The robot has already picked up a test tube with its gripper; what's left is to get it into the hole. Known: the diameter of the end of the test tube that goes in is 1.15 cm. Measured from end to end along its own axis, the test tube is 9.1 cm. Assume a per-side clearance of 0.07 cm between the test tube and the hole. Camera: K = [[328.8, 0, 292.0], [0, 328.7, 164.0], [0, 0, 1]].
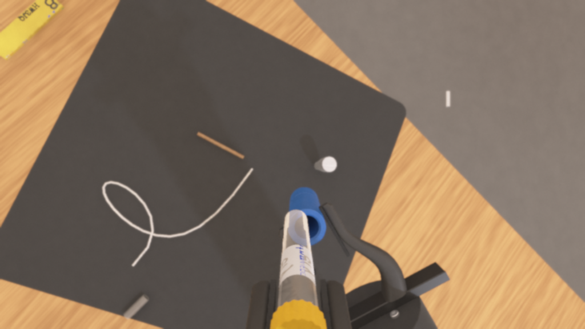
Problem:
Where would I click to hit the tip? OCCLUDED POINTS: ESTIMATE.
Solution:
(295, 219)
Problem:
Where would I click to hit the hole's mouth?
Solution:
(306, 227)
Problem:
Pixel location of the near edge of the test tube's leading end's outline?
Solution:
(295, 210)
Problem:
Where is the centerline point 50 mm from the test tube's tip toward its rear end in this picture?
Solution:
(296, 265)
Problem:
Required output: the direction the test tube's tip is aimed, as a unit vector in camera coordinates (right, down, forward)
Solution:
[0.00, -0.16, 0.99]
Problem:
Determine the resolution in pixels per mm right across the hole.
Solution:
1.9
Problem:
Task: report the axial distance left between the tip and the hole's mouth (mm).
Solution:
4.0 mm
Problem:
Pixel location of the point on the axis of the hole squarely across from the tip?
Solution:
(307, 230)
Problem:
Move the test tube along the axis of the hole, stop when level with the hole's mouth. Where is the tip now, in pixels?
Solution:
(295, 217)
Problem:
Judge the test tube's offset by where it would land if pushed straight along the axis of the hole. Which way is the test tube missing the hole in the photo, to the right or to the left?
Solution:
It's missing it to the left.
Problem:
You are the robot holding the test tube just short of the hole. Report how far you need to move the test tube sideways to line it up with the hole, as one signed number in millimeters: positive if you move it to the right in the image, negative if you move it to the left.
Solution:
+5.4 mm
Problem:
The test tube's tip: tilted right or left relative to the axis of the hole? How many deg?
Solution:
Left, 0.4 deg
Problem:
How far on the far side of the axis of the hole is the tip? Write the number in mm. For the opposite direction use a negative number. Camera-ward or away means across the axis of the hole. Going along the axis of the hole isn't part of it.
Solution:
-5.6
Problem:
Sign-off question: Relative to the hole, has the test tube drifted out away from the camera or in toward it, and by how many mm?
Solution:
In toward the camera, 5.6 mm
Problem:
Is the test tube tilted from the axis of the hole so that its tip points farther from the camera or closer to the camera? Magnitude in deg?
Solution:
Closer, 2.7 deg
